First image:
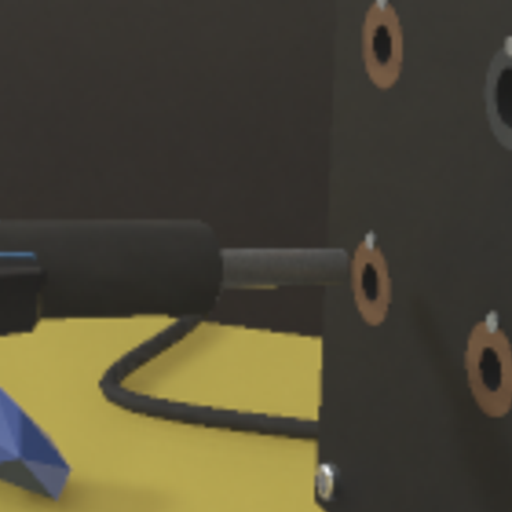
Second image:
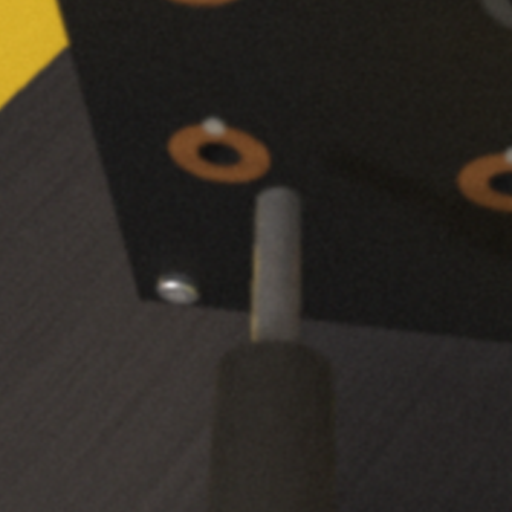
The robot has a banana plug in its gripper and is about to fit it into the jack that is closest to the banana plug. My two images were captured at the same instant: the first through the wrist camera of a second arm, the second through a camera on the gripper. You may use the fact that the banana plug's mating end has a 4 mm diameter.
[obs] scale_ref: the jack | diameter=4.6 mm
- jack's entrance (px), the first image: [370, 282]
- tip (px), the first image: [344, 266]
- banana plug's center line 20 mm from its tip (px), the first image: [183, 268]
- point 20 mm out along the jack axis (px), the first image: [209, 300]
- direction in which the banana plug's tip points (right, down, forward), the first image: [0.88, 0.01, 0.47]
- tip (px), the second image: [279, 196]
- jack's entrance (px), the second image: [219, 154]
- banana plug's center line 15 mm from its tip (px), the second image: [275, 340]
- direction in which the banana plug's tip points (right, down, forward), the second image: [0.04, -0.72, 0.70]
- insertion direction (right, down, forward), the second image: [0.16, -0.79, 0.59]
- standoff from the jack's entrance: 7.0 mm
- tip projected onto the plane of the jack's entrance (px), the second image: [289, 132]
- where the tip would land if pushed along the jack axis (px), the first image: [401, 260]
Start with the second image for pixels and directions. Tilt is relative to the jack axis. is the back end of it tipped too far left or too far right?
right
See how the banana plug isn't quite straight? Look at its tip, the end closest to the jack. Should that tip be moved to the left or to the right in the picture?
Right
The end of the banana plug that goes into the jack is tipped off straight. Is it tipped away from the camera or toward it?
away
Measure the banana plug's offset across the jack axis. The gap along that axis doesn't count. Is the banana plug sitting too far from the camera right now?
No
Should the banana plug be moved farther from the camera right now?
Yes
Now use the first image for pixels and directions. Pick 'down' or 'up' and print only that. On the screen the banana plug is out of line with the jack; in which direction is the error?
up
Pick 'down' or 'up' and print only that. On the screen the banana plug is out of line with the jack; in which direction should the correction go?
down
